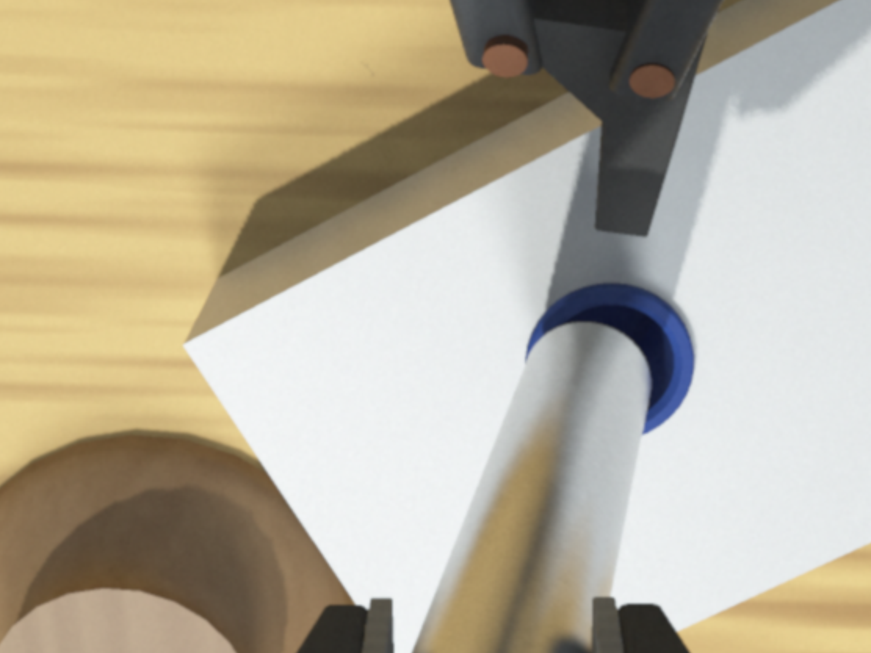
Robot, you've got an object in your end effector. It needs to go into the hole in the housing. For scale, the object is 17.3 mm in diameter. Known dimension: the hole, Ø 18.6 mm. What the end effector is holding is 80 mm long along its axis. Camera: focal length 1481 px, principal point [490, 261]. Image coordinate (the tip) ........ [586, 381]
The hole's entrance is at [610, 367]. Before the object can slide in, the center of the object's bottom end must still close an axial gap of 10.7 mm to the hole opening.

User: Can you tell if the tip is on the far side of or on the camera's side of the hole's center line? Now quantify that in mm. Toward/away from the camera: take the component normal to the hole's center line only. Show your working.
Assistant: Tip at [586, 381], hole at [610, 367]
Gap along the axis ≈ 10.7 mm
Pushed straight in, it lands at [582, 350]
Its miss has a component of 21.1 px towards the camera
Scale that way ≈ 6.45 px/mm
Offset = 21.1 / 6.45 = 3.3 mm
Answer: camera's side, 3.3 mm
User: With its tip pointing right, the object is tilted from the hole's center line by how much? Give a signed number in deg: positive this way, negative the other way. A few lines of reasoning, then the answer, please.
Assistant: Tip at [586, 381]
50 mm back along its center line: [529, 577]
If it were straight, that would be at [616, 580]
The difference has a component of 85.4 px left
At about 9.64 px/mm, that's 85.4 / 9.64 = 8.9 mm
Its rear end leans asin(8.9 / 50) = 10° that way, so its tip points right
Answer: 10
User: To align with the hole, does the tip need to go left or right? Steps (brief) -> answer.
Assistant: Tip at [586, 381], hole at [610, 367]
Gap along the axis ≈ 10.7 mm
Pushed straight in, it lands at [582, 350]
Its miss has a component of 25.0 px left
Scale that way ≈ 7.04 px/mm
Offset = 25.0 / 7.04 = 3.6 mm
Answer: right
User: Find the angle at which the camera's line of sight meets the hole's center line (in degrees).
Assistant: 24 deg
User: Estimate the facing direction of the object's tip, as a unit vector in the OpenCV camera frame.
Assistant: [0.18, -0.33, 0.93]
